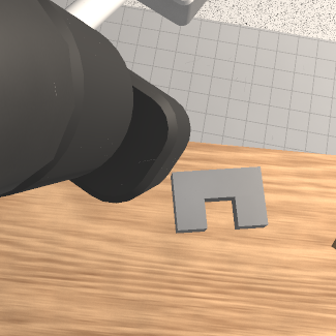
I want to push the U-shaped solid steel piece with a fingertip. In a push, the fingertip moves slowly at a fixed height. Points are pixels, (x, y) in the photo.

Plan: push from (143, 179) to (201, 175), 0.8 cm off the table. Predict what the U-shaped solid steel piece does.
It slides, and turns clockwise by about 25° (seen from above).
